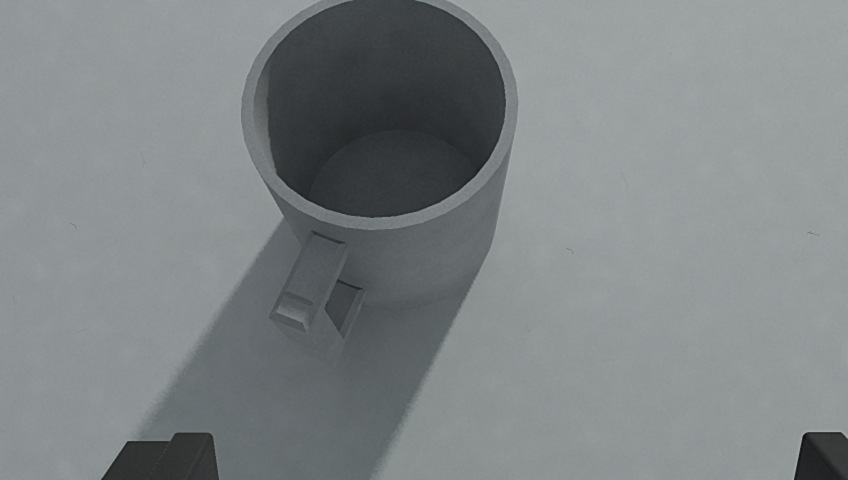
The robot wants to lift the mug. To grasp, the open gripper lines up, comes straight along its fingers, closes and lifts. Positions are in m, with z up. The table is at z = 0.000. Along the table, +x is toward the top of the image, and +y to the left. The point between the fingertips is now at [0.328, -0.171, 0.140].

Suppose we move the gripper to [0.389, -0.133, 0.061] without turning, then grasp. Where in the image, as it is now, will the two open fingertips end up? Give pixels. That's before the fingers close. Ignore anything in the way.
[193, 267] and [503, 265]

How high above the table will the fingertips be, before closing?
0.061 m

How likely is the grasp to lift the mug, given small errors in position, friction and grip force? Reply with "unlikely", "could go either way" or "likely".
likely
